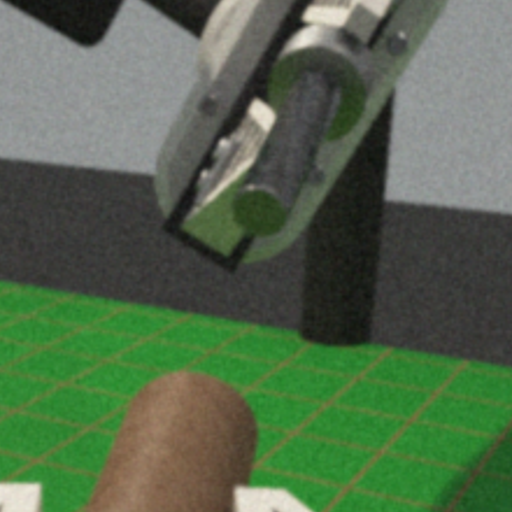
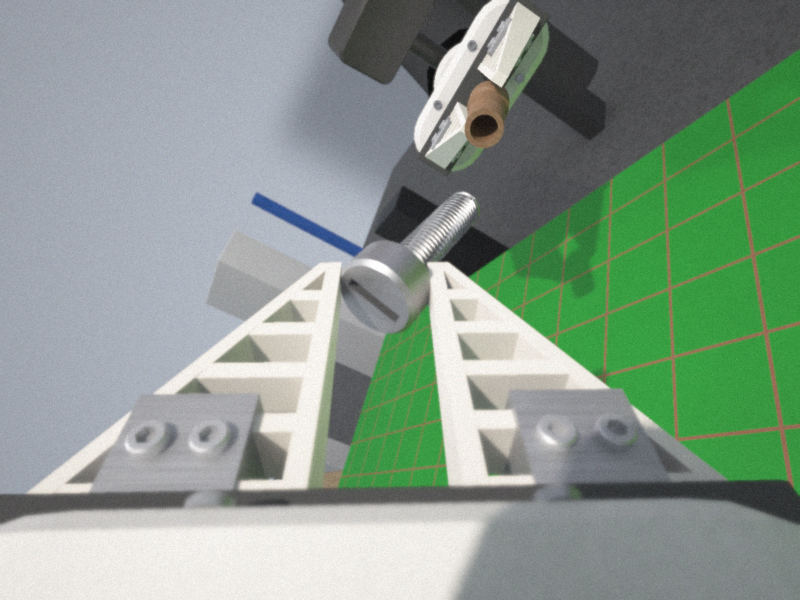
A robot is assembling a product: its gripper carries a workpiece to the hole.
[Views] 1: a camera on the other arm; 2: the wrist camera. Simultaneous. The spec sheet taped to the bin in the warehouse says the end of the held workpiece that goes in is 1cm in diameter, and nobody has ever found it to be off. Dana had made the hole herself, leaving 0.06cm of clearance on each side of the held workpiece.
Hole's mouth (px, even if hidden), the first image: (191, 432)
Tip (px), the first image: (258, 213)
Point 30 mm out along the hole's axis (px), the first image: (225, 324)
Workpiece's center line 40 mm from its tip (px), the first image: (317, 92)
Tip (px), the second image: (463, 207)
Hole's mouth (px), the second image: (483, 128)
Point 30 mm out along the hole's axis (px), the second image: (478, 156)
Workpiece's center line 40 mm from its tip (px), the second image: (392, 281)
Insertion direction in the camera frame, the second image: [0.20, -0.61, 0.77]
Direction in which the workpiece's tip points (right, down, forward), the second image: [0.49, -0.55, 0.68]
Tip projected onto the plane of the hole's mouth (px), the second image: (480, 127)
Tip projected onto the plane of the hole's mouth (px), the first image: (192, 421)
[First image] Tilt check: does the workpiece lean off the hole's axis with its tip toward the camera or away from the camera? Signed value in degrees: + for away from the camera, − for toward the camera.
17
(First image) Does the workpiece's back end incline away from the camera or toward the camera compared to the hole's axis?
Toward
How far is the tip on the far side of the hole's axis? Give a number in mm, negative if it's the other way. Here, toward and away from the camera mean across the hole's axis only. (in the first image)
-1.5
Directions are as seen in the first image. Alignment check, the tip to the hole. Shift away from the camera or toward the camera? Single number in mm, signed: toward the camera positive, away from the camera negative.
-1.5
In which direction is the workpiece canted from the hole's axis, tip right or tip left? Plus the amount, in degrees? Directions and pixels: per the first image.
Left, 5°
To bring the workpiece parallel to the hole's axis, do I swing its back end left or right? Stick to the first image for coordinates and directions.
Left
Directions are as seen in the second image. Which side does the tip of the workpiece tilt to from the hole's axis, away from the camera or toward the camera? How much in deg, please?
Toward, 2°
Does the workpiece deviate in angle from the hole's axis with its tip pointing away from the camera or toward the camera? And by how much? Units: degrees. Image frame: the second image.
Toward, 2°
